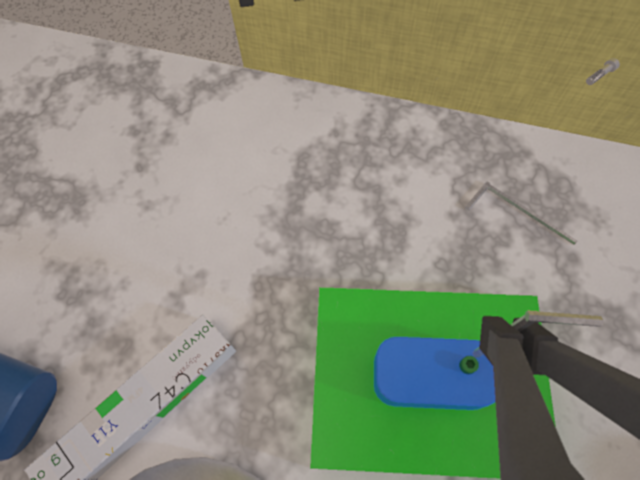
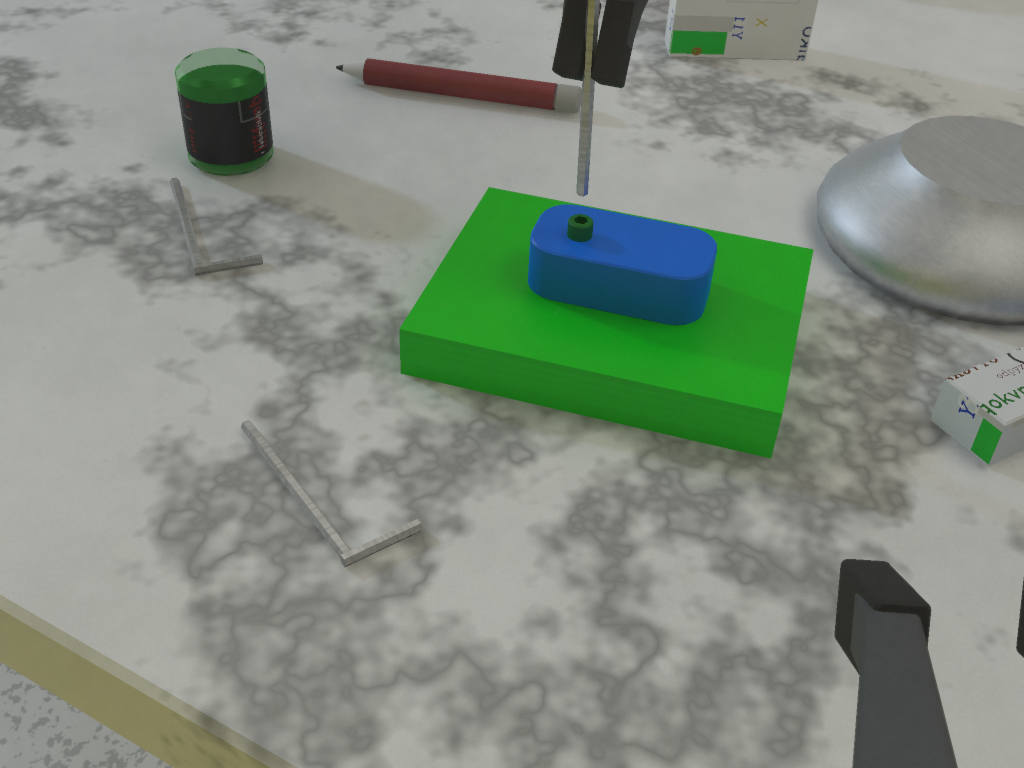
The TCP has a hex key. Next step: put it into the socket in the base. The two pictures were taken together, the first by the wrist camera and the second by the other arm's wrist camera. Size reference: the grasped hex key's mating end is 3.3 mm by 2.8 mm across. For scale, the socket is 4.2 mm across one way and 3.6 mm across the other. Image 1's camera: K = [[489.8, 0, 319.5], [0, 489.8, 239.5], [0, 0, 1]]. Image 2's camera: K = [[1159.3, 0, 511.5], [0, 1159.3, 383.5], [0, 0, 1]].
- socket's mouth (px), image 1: [470, 363]
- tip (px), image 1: [476, 353]
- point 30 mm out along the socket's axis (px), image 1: [492, 348]
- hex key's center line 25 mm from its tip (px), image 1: [497, 339]
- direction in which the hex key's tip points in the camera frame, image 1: [0.00, 0.41, 0.91]
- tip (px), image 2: [582, 193]
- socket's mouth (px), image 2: [581, 220]
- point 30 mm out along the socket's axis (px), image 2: [589, 122]
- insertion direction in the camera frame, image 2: [-0.04, 0.76, 0.65]
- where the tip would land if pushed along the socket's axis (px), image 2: [579, 224]
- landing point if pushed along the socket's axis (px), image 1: [470, 358]
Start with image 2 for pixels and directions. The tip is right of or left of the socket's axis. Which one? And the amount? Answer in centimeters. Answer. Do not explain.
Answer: 0.0 cm
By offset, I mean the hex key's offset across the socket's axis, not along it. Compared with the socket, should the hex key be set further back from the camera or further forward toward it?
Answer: Further back
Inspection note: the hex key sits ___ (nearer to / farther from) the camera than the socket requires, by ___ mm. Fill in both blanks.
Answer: Nearer to, 2 mm
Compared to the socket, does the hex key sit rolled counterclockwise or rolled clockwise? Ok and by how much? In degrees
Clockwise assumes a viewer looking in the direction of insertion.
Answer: Can't tell exactly from this view: probably between 10° clockwise and 18° counterclockwise. A closer look or another angle would help.
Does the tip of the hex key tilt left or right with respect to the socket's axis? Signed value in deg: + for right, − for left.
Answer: 2
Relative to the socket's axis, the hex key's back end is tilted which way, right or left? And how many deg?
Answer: 2° left
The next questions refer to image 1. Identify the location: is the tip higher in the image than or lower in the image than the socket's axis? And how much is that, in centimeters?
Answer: 0.2 cm higher
